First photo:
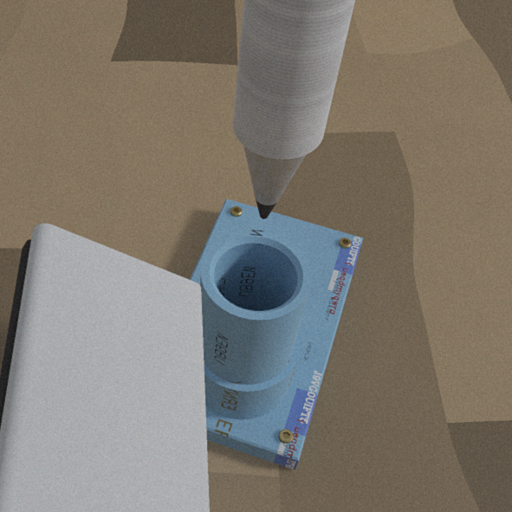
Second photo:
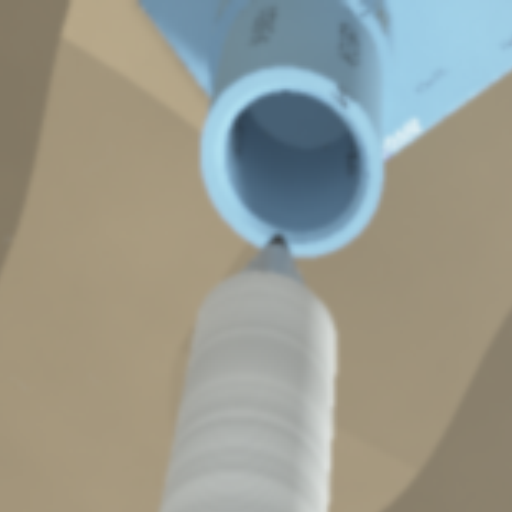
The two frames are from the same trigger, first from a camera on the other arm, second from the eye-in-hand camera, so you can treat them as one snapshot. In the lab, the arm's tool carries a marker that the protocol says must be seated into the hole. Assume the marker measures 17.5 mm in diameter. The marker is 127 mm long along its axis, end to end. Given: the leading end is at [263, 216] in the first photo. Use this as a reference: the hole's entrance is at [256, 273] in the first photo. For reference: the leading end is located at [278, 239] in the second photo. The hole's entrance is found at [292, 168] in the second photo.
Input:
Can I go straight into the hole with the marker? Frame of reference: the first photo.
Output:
Yes. It's lined up and straight, so slide it straight in.
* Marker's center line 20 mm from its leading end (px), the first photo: [274, 148]
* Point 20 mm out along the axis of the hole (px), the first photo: [265, 219]
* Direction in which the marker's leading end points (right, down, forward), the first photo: [-0.05, 0.55, 0.83]
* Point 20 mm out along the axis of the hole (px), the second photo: [285, 231]
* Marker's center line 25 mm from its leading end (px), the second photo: [267, 335]
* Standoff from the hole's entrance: 22.0 mm
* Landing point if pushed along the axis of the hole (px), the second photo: [287, 169]
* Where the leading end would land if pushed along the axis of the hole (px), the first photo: [254, 275]
